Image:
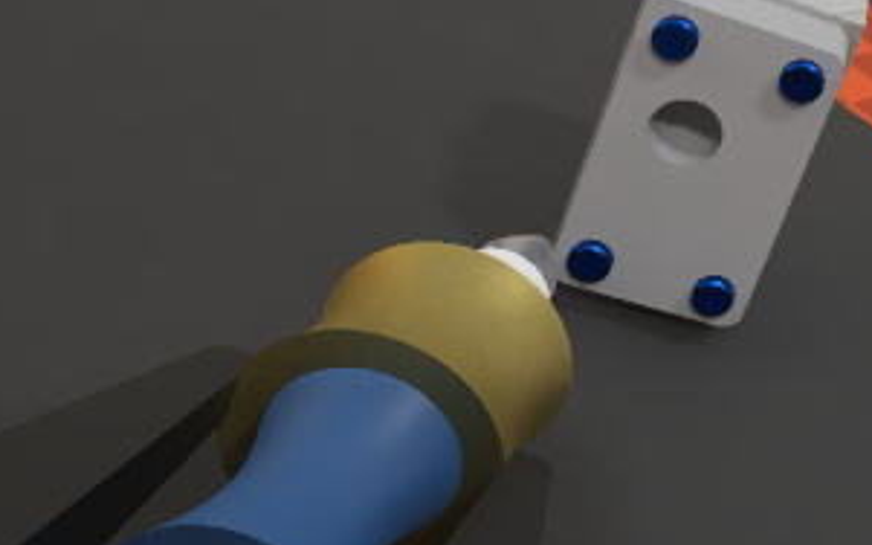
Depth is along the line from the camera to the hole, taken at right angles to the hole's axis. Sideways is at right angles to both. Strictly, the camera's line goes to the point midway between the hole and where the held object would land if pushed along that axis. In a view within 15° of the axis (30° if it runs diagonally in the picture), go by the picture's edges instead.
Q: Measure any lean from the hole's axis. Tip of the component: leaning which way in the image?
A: Right
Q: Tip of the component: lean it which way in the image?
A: Left
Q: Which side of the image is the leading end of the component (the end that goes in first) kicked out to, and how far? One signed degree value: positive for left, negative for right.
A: -8°
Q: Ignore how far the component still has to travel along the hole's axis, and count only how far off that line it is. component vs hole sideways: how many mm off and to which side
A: 11 mm, left
